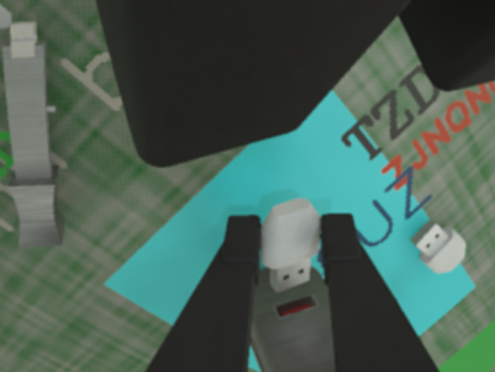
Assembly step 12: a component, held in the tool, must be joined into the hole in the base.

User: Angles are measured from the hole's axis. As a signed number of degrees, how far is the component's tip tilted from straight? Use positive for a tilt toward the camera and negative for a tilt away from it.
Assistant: -2°
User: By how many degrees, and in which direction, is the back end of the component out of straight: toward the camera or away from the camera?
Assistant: 2°, toward the camera
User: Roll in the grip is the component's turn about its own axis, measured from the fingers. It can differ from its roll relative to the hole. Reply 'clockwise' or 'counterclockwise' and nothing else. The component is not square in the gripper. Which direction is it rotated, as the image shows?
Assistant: counterclockwise
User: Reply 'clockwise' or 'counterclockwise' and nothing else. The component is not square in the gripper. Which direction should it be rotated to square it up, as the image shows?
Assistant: clockwise
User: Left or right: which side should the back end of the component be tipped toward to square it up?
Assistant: Left
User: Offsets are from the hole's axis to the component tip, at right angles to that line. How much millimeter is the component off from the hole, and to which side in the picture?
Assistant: 1.1 mm to the left
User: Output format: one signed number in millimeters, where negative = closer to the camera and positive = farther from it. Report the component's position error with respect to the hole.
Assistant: 4.0
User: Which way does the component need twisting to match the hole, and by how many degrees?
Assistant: Clockwise, 10°
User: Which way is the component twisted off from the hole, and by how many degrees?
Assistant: Counterclockwise, 10°
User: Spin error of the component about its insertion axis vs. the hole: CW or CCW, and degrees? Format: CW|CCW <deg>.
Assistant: CCW 10
